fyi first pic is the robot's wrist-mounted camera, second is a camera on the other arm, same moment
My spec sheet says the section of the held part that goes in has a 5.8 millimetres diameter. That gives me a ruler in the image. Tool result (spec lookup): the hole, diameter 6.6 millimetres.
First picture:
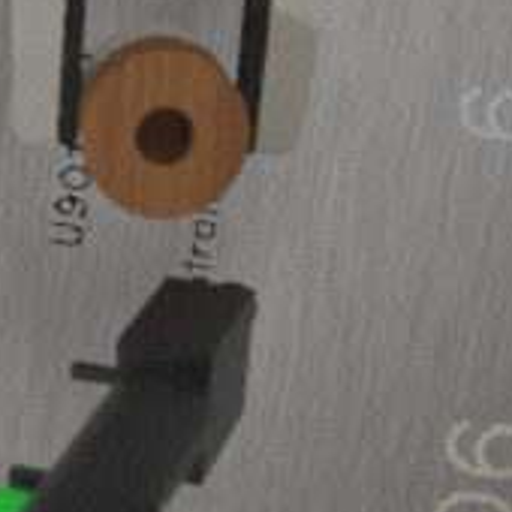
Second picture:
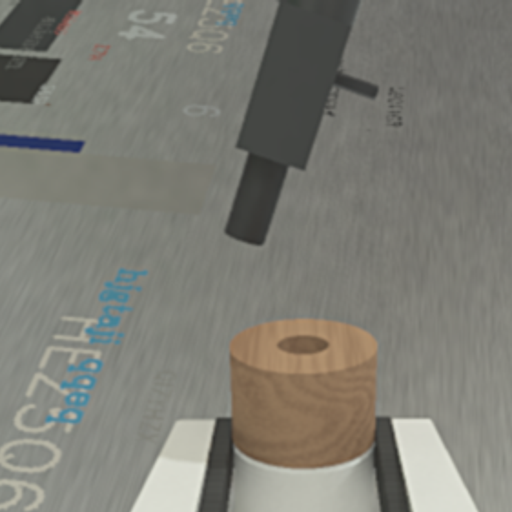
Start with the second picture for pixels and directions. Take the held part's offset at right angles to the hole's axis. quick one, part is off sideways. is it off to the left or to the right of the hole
to the left
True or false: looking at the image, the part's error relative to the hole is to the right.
False
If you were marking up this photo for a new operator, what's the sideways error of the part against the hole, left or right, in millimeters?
Left, 7.5 mm
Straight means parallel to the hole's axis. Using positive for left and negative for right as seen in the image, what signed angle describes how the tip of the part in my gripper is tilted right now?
18.9°
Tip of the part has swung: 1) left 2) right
1
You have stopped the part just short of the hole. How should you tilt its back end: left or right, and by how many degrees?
Left, 18.9°
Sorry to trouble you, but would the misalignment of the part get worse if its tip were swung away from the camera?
No
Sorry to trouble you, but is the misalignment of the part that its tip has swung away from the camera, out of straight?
No
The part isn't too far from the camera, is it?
Yes, it is.
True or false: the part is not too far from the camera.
False
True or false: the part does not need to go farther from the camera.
True
